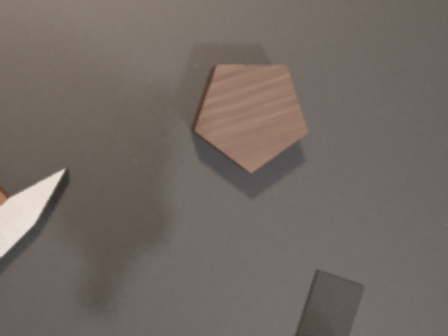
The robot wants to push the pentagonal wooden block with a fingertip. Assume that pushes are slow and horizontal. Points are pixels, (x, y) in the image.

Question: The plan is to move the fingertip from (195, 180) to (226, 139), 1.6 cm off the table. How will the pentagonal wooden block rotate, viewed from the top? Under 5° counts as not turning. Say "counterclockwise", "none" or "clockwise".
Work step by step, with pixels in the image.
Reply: In the image, it goes mostly up.
The center of mass is at (247, 113).
The push's line passes through the center of mass.
Pushing up, through the center of mass, slides it with almost no turn.
Answer: none
